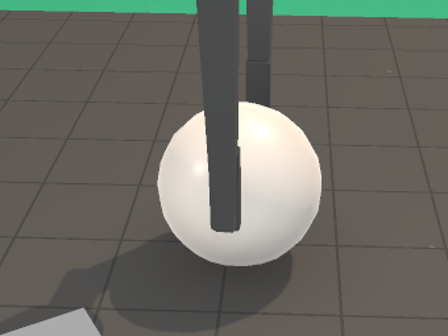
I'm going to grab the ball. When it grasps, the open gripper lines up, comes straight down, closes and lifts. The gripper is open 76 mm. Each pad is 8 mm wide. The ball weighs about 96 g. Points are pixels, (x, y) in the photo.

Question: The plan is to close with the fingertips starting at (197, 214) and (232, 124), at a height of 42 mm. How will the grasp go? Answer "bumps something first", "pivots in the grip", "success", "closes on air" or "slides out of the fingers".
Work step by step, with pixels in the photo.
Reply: Way in: clear.
The fingers overlap it by 24 mm from their tips.
Width at the pads: 63 mm
Once gripped, the pads press on it about 15° from head-on.
Weight: about 96 g
Center of mass: (240, 184), 10 mm horizontally from the middle of where it's gripped
The pads can hold that.
Answer: success
